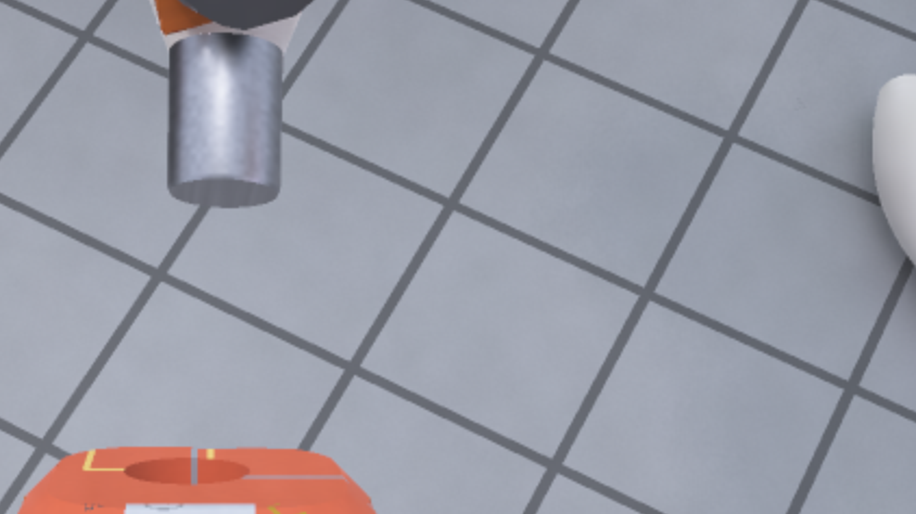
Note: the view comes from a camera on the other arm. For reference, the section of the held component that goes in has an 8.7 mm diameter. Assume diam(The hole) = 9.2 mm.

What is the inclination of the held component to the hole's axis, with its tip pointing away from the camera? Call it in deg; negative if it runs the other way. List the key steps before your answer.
If it were straight, the held component would be seen about 88° from end-on
It's seen about 105° from end-on
Its back end leans 105 - 88 = 17° further from the camera, so its tip points nearer to the camera
Answer: -17

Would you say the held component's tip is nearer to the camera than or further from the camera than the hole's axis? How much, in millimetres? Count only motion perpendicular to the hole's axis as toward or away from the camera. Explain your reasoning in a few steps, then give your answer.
Tip at (223, 193), hole at (187, 470)
Gap along the axis ≈ 19.1 mm
Pushed straight in, it lands at (223, 441)
Its miss has a component of 29.4 px further from the camera
Scale that way ≈ 2.59 px/mm
Offset = 29.4 / 2.59 = 11.4 mm
Answer: 11.4 mm further

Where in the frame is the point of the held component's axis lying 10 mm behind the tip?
(226, 61)

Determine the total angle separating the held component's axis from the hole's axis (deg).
16
